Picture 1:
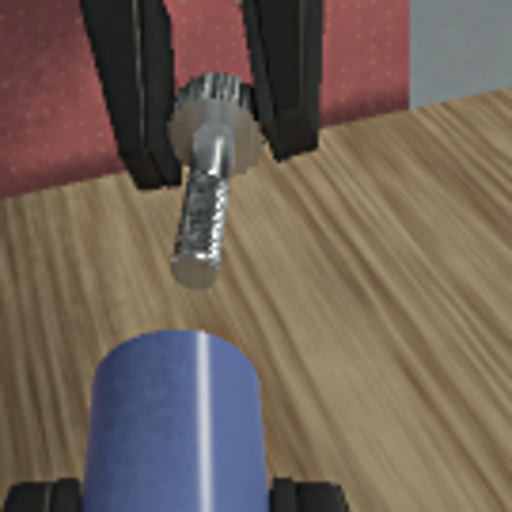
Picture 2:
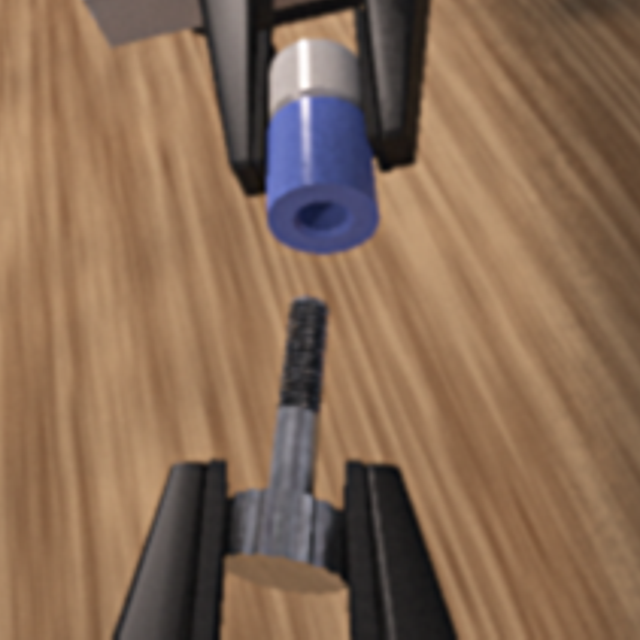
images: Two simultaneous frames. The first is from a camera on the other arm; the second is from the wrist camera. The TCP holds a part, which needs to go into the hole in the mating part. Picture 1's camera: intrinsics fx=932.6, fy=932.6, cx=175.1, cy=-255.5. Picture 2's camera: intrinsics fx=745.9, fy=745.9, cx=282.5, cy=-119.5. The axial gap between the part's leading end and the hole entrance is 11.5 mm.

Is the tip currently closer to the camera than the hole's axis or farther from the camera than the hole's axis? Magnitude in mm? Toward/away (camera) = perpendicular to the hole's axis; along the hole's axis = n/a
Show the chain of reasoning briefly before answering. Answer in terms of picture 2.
Picture 2: tip at (310, 305), hole at (323, 220)
Picture 1: tip at (194, 273), hole at (175, 390)
Let g be the gap along the axis, d the offset away from picture 2's camera, and s the offset to the right in picture 2
s ≈ -2.0 mm
In picture 2 it looks 9.3 mm out along the axis: 0.82 g + 0.57 d + 0.01 s = 9.3
In picture 1 it looks 9.8 mm out along the axis: 0.82 g - 0.56 d - 0.15 s = 9.8
Solving: g = 11.5 mm, d = -0.2 mm
Final answer: 0.2 mm closer
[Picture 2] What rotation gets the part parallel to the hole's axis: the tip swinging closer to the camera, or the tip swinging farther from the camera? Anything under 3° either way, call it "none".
Farther
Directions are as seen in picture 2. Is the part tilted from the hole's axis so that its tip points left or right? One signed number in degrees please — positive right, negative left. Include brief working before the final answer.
Tip at (310, 305)
20 mm back along its center line: (288, 516)
If it were straight, that would be at (315, 512)
The difference has a component of 27.0 px left
At about 10.22 px/mm, that's 27.0 / 10.22 = 2.6 mm
Its back end leans asin(2.6 / 20) = 7° that way, so its tip points right
Final answer: 7
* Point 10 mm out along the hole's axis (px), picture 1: (175, 291)
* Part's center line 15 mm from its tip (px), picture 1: (211, 166)
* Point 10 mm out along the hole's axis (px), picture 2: (326, 294)
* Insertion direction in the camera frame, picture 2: [0.01, -0.51, 0.86]
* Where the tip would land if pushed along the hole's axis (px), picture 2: (307, 219)
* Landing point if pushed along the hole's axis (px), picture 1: (196, 384)
